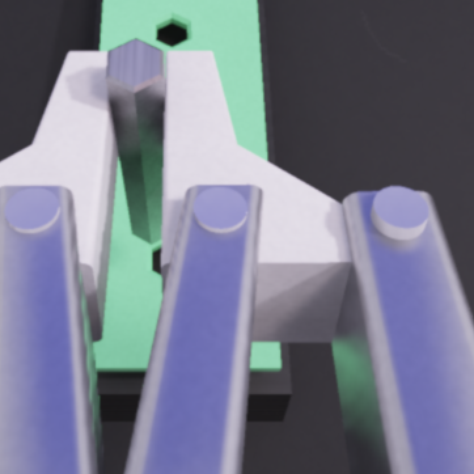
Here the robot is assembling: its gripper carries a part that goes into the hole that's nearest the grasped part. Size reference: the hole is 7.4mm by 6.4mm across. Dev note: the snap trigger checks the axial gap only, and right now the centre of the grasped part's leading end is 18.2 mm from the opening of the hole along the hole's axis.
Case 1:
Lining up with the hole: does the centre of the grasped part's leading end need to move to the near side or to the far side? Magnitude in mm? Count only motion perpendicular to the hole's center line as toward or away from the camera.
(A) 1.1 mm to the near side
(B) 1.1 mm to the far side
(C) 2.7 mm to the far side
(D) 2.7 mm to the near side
B

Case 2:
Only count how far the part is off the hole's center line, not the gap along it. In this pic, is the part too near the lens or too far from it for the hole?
Too near

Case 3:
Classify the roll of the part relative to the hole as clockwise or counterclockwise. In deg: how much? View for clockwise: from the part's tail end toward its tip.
0 deg

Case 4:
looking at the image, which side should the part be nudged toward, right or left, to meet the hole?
right
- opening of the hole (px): [170, 258]
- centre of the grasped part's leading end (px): [151, 224]
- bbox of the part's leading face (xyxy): [132, 204, 171, 244]
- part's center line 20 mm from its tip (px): [145, 163]
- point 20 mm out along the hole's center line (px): [167, 211]
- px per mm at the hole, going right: 5.9
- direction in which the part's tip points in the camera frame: [0.01, 0.51, 0.86]
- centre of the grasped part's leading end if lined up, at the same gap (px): [167, 216]
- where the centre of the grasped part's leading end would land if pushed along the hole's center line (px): [156, 265]
